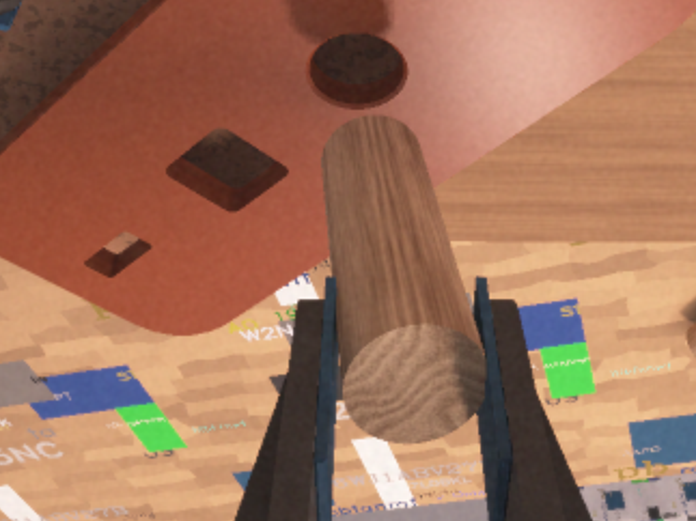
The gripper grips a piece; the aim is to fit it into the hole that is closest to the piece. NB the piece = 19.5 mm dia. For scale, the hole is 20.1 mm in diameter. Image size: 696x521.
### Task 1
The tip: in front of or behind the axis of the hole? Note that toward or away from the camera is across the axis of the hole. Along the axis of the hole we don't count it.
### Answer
behind
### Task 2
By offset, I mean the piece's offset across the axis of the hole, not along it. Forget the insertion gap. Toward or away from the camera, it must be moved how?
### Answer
Toward the camera
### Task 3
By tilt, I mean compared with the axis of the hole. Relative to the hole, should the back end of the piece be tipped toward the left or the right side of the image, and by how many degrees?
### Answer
Toward the left side, 6 degrees
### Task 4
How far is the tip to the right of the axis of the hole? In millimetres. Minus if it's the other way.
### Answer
3.2
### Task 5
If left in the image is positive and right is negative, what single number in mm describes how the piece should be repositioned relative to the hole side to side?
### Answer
+3.2 mm
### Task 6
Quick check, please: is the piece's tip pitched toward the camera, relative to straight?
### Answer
No
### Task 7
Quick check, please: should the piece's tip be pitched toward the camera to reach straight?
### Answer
Yes
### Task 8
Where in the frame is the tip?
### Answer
[371, 160]
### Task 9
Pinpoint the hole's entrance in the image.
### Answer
[356, 72]
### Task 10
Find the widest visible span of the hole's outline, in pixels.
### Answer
95
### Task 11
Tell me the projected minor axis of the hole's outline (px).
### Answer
71
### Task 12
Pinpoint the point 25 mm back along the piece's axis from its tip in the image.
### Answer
[388, 243]
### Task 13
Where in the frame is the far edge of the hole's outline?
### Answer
[356, 106]
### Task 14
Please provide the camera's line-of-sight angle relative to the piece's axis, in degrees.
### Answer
33
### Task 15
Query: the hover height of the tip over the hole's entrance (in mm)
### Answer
20.7
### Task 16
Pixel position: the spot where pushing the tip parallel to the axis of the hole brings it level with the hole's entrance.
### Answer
[371, 85]
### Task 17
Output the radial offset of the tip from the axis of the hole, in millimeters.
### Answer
4.8
